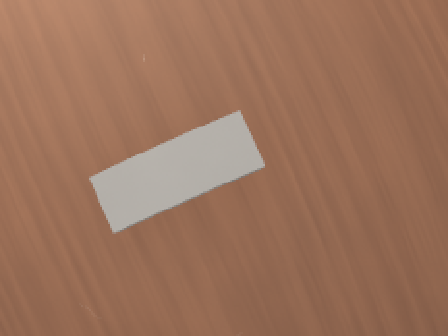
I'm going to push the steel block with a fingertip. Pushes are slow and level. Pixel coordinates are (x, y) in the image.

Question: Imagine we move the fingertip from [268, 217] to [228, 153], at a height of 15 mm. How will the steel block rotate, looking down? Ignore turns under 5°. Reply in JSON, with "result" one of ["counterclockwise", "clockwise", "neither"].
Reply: {"result": "counterclockwise"}
